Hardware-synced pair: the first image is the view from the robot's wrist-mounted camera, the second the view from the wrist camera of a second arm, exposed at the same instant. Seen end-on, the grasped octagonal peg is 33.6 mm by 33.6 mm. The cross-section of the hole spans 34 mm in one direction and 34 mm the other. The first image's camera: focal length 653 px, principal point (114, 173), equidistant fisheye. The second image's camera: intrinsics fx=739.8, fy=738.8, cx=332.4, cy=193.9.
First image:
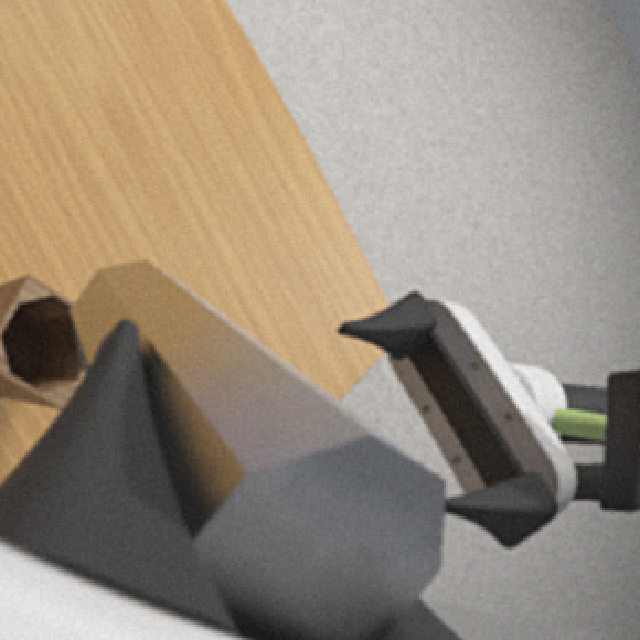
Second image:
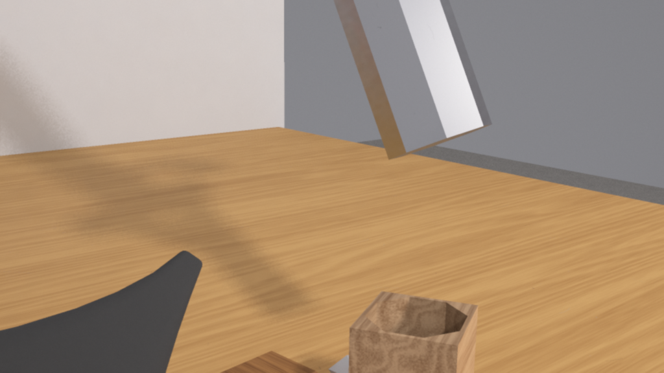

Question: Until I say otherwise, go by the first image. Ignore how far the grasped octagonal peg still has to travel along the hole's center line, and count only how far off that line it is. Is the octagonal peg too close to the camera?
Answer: No.
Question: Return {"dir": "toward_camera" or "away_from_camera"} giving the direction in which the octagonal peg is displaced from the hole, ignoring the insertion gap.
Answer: {"dir": "away_from_camera"}
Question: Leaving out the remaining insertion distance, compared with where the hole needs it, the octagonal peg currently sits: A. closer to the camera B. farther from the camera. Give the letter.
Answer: B
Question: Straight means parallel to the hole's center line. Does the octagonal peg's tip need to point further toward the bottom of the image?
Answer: Yes
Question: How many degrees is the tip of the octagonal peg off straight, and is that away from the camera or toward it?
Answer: 19°, away from the camera
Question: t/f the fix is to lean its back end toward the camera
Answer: false
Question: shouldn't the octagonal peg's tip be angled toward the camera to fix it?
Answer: yes
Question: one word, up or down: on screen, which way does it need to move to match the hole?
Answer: down
